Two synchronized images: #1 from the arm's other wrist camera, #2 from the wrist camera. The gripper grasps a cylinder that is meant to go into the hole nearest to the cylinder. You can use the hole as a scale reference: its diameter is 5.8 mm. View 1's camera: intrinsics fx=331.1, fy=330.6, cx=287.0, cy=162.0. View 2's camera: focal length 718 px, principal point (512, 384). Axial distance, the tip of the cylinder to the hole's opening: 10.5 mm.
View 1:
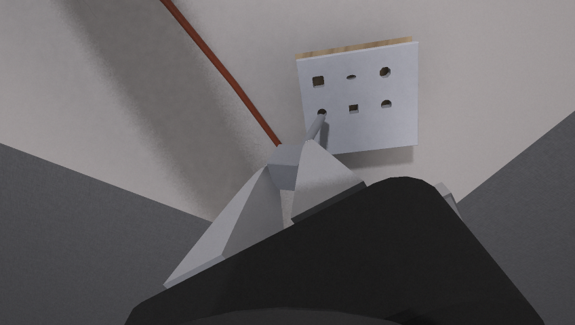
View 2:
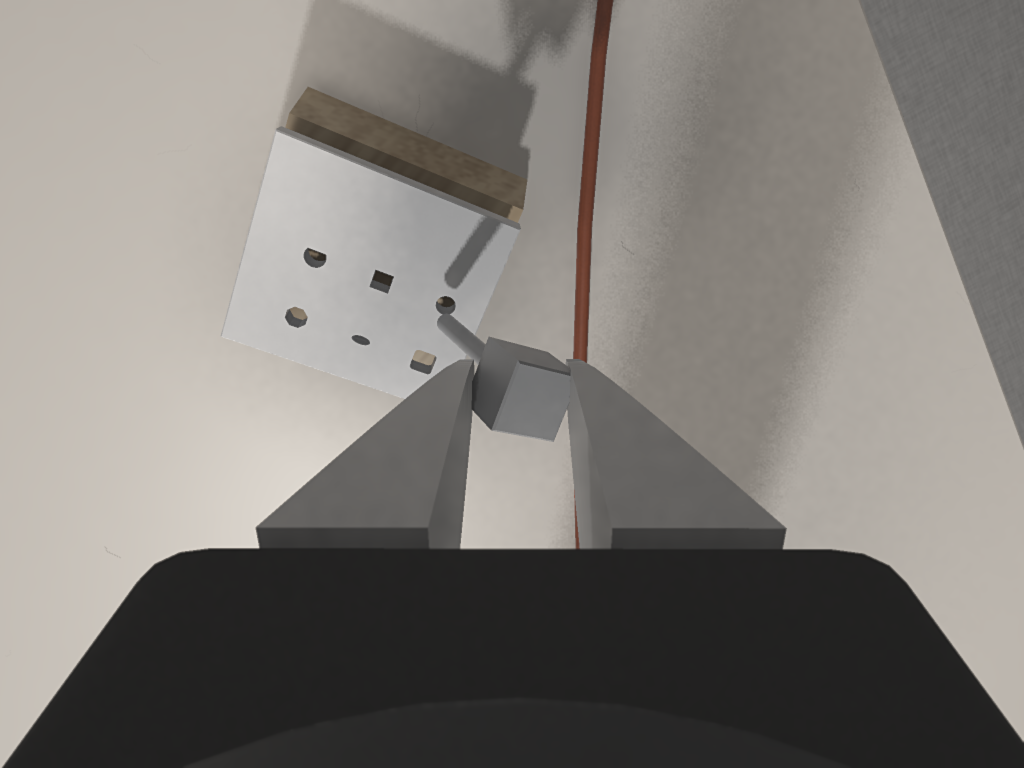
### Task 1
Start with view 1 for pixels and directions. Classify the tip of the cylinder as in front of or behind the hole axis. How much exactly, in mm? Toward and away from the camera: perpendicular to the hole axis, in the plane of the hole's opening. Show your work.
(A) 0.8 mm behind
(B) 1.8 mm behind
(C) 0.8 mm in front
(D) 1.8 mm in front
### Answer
View 1: leading end at (321, 117), hole at (322, 113)
View 2: leading end at (444, 321), hole at (445, 305)
Let g be the gap along the axis, d the offset away from view 1's camera, and s the offset to the right in view 1
s ≈ -0.5 mm
In view 1 it looks 2.2 mm out along the axis: 0.29 g + 0.96 d = 2.2
In view 2 it looks 4.4 mm out along the axis: 0.34 g - 0.89 d - 0.3 s = 4.4
Solving: g = 10.3 mm, d = -0.8 mm
=> C
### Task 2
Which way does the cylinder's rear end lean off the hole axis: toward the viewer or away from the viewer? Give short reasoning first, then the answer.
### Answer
Leading end at (321, 117)
50 mm back along its center line: (290, 168)
If it were straight, that would be at (323, 150)
The difference has a component of 19.1 px away from the viewer
At about 1.98 px/mm, that's 19.1 / 1.98 = 9.6 mm
Its rear end leans asin(9.6 / 50) = 11° that way, so its leading end points toward the viewer
=> away
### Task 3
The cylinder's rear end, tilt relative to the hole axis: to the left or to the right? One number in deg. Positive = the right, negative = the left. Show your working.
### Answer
Leading end at (321, 117)
50 mm back along its center line: (290, 168)
If it were straight, that would be at (323, 150)
The difference has a component of 34.5 px to the left
At about 2.17 px/mm, that's 34.5 / 2.17 = 15.9 mm
Its rear end leans asin(15.9 / 50) = 19° that way, so its leading end points to the right
=> -19
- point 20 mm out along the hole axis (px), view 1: (322, 123)
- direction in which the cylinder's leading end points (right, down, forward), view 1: [0.37, -0.59, 0.72]
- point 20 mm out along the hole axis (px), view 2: (443, 331)
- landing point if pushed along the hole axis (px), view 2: (446, 308)
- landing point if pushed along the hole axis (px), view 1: (321, 112)
